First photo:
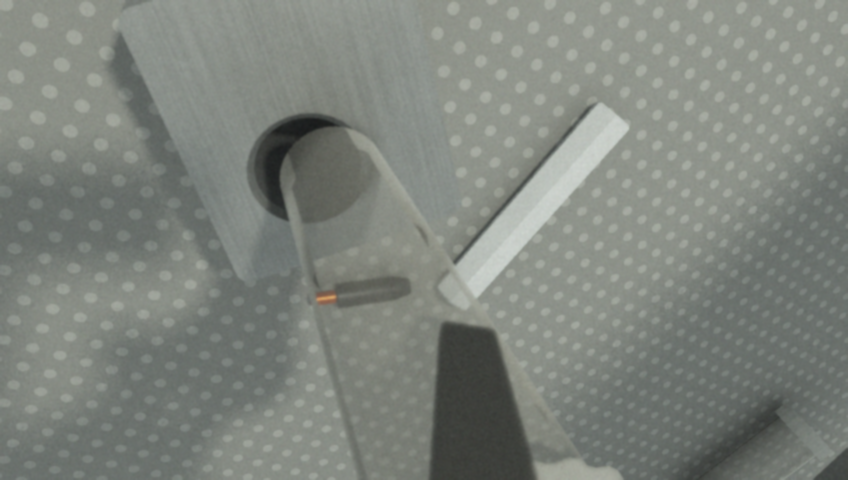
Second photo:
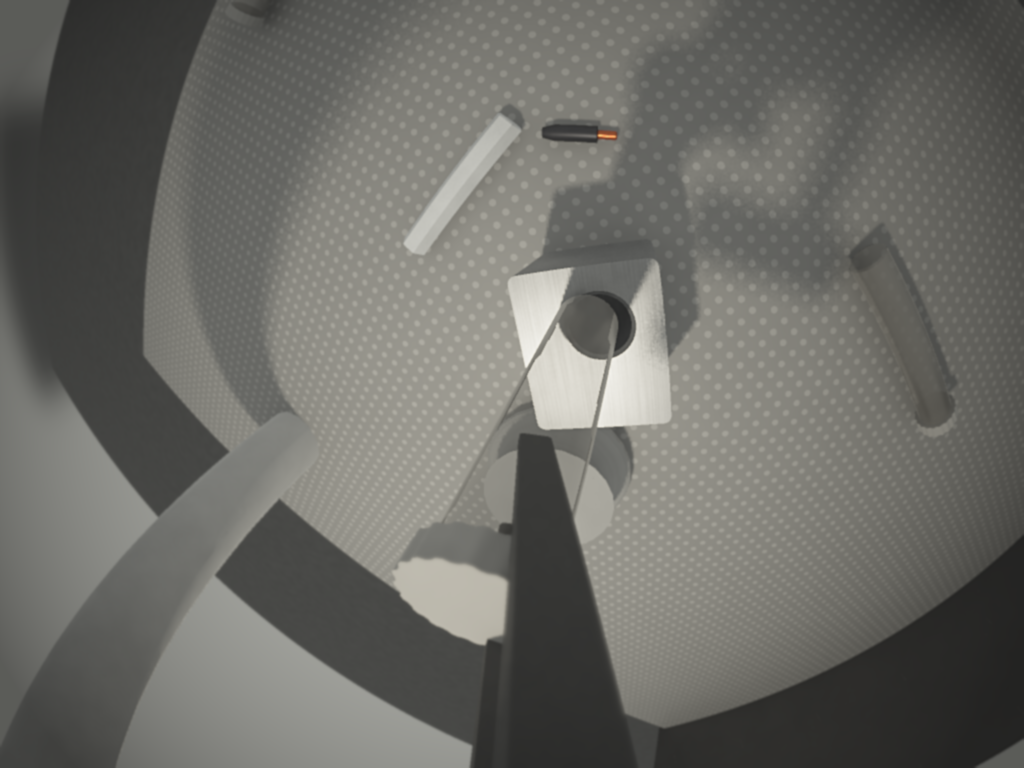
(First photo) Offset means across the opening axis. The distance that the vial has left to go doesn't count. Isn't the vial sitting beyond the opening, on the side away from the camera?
Yes

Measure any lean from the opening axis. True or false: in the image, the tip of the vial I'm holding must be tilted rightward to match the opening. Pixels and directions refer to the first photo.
True

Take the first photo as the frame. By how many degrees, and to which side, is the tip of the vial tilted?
2.0° to the left

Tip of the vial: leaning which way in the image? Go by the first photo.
Left

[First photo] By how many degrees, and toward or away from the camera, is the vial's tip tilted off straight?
5.2 degrees, away from the camera.

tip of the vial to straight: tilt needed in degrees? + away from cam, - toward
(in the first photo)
-5.2°

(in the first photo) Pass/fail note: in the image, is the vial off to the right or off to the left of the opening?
Off to the right

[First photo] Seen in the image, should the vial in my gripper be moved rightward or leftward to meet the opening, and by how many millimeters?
Leftward, 5.5 mm

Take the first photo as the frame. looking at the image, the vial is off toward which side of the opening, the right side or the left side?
the right side
